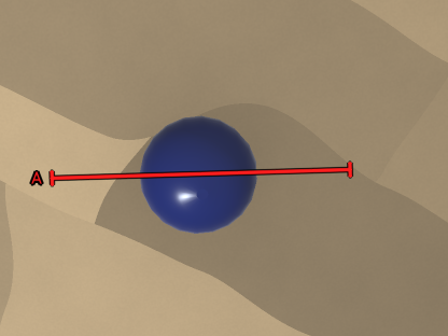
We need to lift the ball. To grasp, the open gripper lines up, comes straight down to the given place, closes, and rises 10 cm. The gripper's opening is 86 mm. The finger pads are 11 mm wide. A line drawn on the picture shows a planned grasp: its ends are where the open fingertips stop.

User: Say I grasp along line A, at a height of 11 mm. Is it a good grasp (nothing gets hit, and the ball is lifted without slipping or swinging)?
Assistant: Yes.
